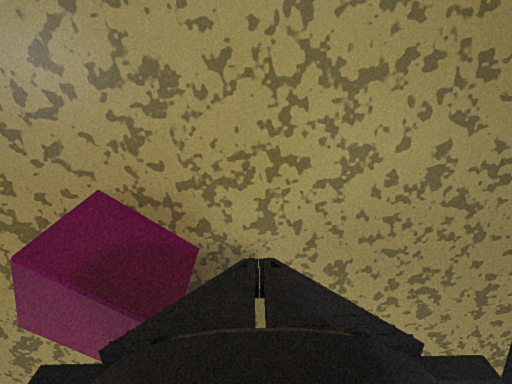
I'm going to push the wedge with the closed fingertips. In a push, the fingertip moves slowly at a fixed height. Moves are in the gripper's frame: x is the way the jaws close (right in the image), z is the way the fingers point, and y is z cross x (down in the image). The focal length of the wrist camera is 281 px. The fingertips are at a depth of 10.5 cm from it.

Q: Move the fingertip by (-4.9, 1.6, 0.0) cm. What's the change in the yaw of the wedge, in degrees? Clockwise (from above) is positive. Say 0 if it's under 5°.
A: 0
